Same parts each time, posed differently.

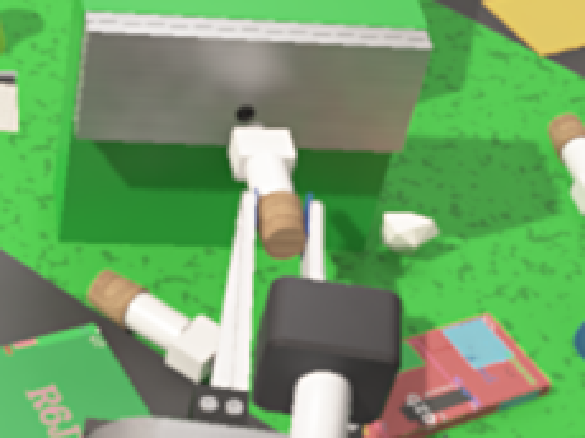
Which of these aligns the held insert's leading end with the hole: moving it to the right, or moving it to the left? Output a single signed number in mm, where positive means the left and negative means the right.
+2

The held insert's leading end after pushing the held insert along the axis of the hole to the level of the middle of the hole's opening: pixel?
[252, 116]

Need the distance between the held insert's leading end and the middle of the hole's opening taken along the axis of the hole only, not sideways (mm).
9 mm

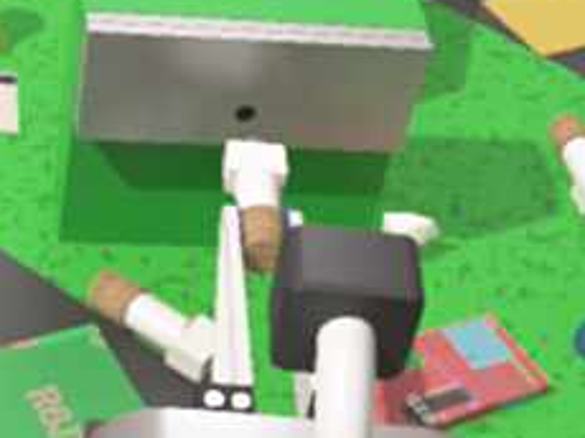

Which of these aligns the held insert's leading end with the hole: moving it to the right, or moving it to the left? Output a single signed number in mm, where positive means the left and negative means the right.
0

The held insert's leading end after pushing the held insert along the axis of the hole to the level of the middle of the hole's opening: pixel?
[245, 113]

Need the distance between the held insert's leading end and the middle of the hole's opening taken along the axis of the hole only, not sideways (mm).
19 mm

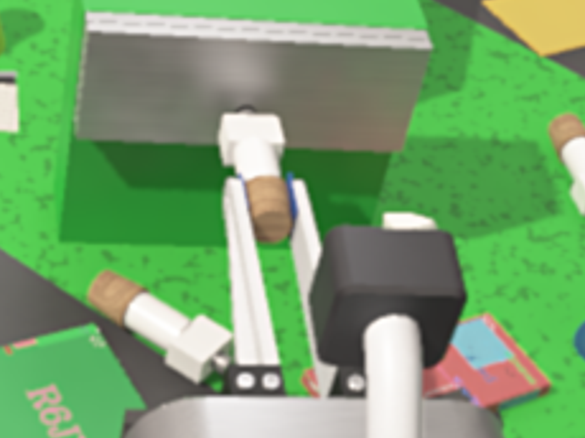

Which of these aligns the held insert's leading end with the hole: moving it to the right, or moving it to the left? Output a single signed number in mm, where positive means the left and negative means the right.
0

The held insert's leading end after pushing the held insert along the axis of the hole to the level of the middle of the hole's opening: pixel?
[245, 113]

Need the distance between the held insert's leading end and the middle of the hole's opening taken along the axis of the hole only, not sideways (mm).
2 mm
